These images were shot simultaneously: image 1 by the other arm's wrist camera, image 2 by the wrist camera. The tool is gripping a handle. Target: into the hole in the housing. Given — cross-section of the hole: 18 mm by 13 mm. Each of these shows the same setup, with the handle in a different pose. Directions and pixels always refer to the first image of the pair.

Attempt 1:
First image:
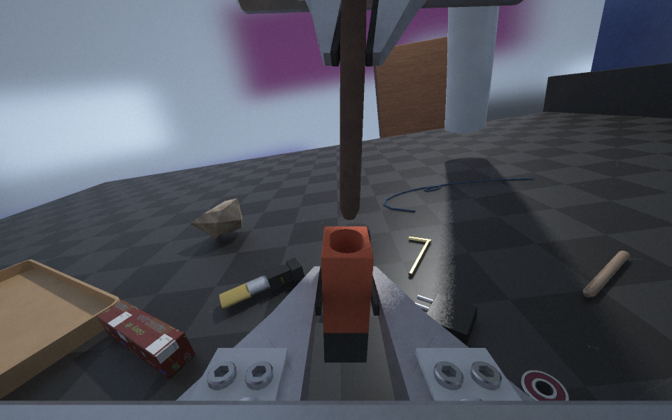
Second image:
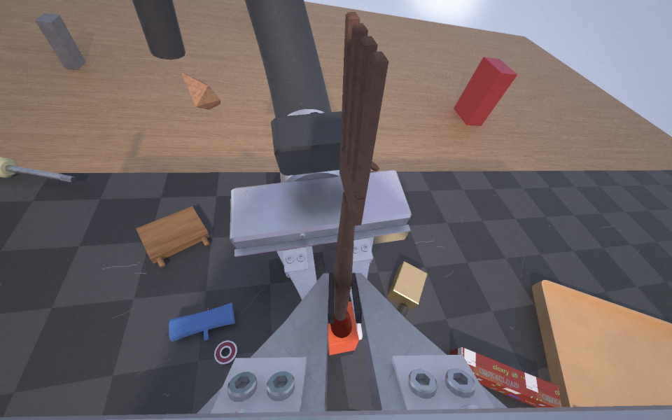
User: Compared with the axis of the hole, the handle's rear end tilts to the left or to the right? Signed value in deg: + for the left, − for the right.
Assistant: 0
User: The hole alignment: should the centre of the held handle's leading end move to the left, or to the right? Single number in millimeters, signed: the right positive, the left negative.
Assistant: -0.8
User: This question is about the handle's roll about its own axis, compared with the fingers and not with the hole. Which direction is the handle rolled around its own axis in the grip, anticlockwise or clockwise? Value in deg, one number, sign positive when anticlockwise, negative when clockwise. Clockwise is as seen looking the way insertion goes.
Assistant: 9
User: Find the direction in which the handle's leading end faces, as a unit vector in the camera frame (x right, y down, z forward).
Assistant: [0.00, 0.91, 0.41]

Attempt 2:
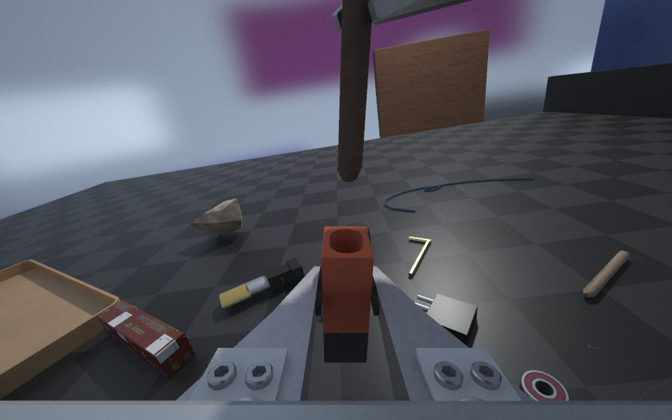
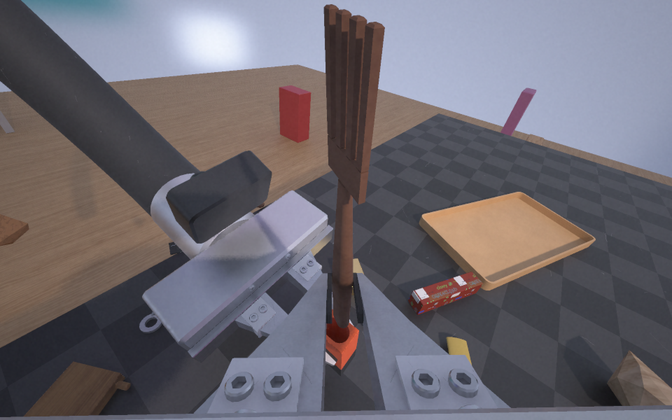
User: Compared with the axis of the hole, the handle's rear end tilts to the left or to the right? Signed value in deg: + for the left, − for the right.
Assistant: -2
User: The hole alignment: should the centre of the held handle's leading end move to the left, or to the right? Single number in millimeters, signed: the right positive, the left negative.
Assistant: -0.7
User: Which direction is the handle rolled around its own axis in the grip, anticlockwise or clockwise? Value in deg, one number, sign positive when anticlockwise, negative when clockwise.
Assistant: 25
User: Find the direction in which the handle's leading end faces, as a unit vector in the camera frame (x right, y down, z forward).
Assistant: [-0.03, 0.92, 0.39]

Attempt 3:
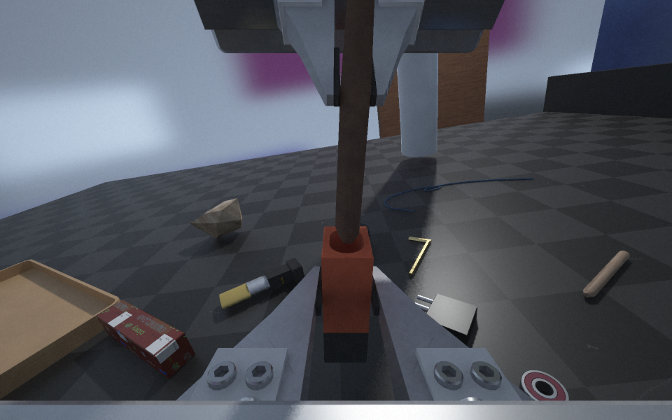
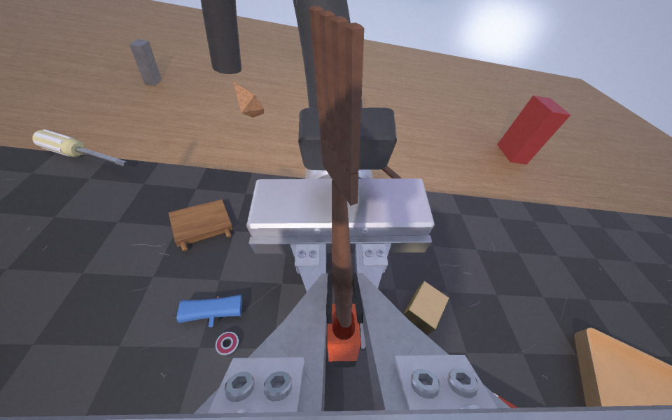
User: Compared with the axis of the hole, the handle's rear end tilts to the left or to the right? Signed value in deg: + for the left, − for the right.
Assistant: -2
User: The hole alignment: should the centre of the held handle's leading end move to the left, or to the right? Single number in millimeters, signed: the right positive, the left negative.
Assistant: 0.0
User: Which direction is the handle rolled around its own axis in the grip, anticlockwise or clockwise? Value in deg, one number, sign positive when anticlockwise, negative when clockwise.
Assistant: 24
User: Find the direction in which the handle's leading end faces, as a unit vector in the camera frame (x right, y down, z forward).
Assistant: [-0.04, 0.91, 0.41]

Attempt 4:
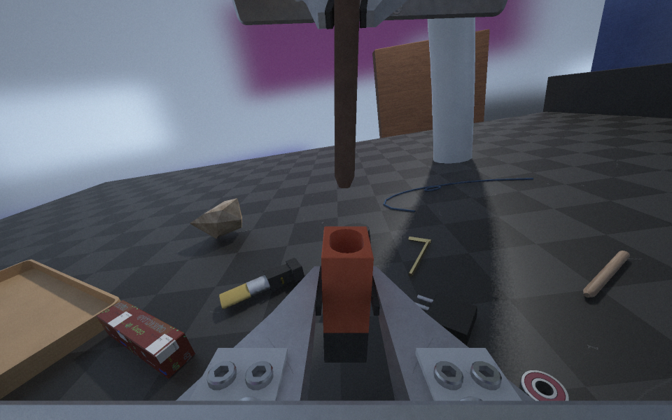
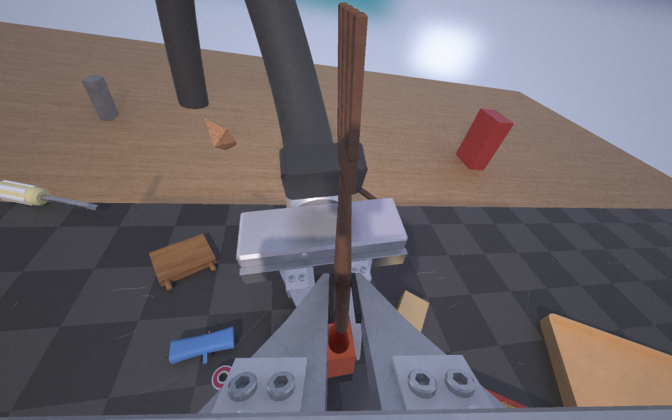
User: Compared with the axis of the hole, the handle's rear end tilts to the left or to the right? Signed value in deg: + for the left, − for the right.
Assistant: 0
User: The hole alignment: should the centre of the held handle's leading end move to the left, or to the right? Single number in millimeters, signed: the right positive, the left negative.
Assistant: 1.1
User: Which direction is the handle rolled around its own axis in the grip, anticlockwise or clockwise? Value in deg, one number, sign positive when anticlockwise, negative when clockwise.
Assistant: 8
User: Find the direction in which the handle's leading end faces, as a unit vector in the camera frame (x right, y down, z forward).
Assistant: [0.00, 0.91, 0.41]

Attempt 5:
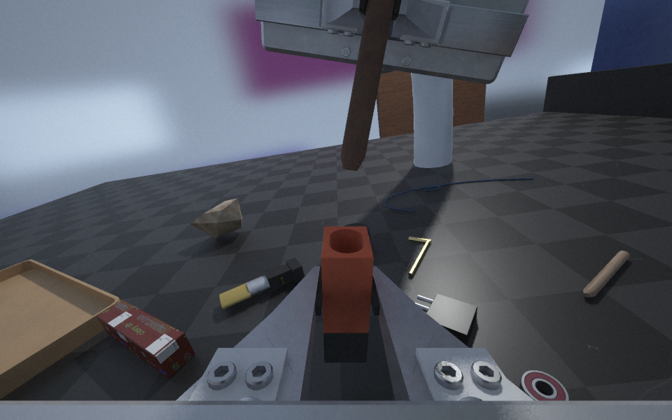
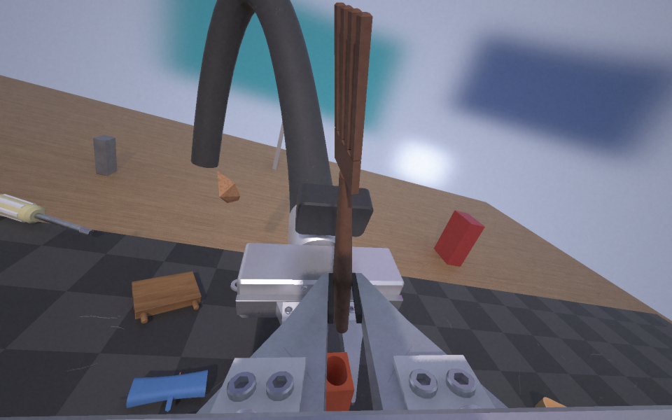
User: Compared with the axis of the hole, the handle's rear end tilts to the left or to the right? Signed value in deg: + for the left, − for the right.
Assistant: -9
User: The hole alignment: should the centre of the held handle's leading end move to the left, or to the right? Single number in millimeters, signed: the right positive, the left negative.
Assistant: -0.8
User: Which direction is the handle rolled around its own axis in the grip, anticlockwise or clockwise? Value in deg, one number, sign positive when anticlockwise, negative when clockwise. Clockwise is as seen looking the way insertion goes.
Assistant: 13
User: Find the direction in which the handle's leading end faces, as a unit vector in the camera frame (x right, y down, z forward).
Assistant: [-0.18, 0.98, 0.12]
